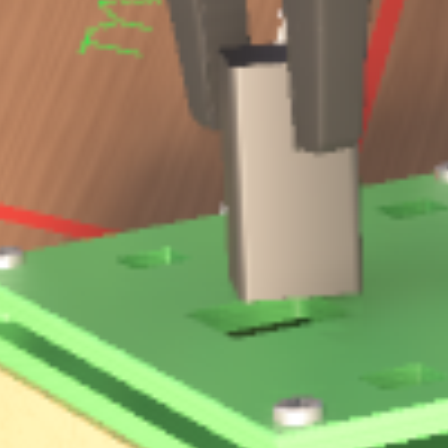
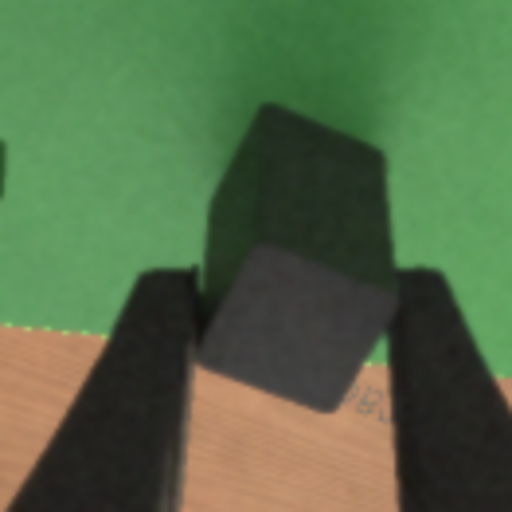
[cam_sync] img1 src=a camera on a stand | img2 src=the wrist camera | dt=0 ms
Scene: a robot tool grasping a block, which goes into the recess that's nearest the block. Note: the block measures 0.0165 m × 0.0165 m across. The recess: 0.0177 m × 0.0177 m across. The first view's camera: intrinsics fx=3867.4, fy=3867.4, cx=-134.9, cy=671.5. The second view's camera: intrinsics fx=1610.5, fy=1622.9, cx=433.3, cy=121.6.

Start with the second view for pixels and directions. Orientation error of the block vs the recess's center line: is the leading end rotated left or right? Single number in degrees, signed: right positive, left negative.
0
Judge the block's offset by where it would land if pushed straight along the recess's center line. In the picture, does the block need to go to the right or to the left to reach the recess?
It needs to go to the right.
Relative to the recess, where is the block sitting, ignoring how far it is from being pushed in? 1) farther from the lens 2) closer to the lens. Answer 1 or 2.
2
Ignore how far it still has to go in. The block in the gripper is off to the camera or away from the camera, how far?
To the camera, 5 mm.
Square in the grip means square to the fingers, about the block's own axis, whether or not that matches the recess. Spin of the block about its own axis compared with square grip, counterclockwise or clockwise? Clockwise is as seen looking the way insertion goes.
clockwise
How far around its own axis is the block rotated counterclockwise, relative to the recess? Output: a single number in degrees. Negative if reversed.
-17
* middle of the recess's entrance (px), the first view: (268, 313)
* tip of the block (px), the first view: (295, 284)
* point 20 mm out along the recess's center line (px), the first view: (256, 166)
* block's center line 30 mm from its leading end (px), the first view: (285, 61)
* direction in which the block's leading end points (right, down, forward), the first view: [0.08, 0.95, 0.31]
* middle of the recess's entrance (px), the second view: (309, 207)
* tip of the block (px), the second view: (296, 181)
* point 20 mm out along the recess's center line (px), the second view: (309, 304)
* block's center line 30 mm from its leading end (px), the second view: (296, 325)
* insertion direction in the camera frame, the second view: [-0.07, -0.50, 0.86]
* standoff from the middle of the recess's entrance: 3 mm
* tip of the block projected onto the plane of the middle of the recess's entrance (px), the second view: (296, 169)
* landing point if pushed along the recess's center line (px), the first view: (297, 303)
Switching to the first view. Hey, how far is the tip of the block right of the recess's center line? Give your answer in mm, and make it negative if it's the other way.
4
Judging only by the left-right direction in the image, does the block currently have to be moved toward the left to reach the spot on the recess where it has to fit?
Yes
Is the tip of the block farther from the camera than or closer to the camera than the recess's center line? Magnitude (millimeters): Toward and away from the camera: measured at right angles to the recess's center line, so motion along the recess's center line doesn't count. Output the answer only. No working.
farther, 4 mm
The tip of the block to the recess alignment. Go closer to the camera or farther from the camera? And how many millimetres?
closer, 4 mm
